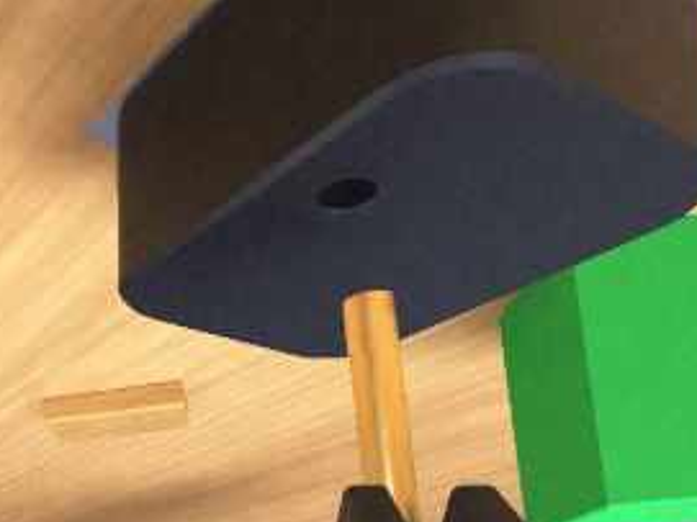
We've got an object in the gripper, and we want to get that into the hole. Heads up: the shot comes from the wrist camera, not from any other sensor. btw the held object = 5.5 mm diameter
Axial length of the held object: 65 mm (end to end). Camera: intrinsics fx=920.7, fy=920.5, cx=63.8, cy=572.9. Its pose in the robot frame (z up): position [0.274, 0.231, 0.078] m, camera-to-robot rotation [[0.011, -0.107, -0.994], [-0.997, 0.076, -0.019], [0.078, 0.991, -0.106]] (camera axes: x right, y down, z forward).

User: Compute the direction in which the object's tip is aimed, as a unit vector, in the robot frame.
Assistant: [0.03, 0.01, -1.00]
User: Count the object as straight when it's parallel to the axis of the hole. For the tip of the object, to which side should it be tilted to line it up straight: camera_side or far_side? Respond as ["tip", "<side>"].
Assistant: ["tip", "far_side"]
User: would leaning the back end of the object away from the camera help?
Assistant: no
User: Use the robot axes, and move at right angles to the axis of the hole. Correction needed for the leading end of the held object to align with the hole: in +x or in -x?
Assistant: +x
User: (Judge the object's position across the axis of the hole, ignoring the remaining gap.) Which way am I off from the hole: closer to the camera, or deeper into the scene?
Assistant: Deeper into the scene.
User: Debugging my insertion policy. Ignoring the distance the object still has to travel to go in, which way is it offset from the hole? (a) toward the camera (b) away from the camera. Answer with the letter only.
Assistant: b
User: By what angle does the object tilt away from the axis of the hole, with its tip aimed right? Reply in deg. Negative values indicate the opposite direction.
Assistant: -3
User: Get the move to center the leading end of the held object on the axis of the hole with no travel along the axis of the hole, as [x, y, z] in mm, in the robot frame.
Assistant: [2.3, 2.5, -0.3]
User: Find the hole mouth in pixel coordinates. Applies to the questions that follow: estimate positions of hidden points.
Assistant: [346, 196]
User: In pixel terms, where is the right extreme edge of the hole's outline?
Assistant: [376, 191]
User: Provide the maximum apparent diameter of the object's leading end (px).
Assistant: 52 px
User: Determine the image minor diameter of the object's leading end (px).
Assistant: 16 px
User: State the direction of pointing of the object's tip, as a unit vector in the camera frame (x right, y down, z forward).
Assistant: [-0.09, -0.99, 0.08]
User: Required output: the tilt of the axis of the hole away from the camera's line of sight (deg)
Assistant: 60 degrees
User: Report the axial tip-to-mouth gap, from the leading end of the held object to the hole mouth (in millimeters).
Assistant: 11.2 mm
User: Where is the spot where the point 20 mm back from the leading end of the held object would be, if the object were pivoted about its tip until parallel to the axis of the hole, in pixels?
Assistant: [376, 472]
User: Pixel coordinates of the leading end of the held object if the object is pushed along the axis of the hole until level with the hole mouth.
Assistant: [362, 207]
